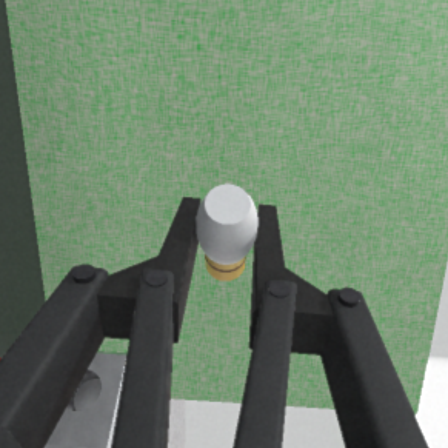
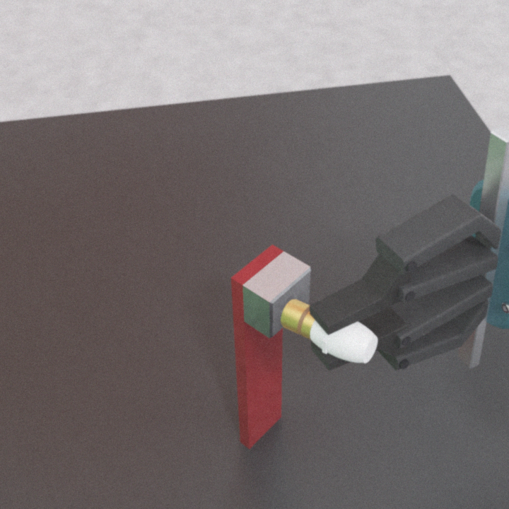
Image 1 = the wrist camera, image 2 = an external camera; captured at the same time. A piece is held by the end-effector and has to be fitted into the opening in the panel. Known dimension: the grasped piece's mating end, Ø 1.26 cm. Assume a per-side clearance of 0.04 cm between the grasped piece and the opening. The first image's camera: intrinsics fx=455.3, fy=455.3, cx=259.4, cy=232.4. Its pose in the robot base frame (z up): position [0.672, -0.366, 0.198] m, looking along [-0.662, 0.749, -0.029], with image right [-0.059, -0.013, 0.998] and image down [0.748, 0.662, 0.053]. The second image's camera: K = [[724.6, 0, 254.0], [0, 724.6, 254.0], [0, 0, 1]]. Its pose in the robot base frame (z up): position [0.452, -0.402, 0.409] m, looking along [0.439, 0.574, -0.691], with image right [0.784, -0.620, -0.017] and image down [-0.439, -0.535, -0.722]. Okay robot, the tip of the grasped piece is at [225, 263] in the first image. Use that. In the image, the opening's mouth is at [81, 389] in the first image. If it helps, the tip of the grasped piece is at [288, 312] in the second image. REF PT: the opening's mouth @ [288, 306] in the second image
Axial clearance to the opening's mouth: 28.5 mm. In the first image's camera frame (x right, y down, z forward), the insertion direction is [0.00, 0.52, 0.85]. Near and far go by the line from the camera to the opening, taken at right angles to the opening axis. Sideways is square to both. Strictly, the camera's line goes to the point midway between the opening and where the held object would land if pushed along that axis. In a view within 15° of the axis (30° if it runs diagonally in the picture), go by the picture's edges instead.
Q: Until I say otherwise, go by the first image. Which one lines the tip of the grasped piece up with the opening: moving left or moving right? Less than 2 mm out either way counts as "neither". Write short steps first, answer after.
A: Tip at [225, 263], opening at [81, 389]
Gap along the axis ≈ 28.5 mm
Pushed straight in, it lands at [230, 298]
Its miss has a component of 174.4 px right
Scale that way ≈ 2.98 px/mm
Offset = 174.4 / 2.98 = 58.5 mm
Answer: left
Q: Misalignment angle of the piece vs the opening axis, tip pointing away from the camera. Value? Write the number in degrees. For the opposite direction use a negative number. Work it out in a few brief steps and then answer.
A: If it were straight, the piece would be seen about 28° from end-on
It's seen about 22° from end-on
Its tail end leans 28 - 22 = 6° closer to the camera, so its tip points farther from the camera
Answer: 6
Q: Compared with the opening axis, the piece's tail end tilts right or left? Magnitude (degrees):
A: right, 1°
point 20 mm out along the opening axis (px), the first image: [58, 374]
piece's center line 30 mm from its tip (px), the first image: [227, 219]
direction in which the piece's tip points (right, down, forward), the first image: [-0.08, 0.43, 0.90]
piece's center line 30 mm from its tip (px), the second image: [351, 341]
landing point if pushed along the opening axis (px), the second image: [238, 280]
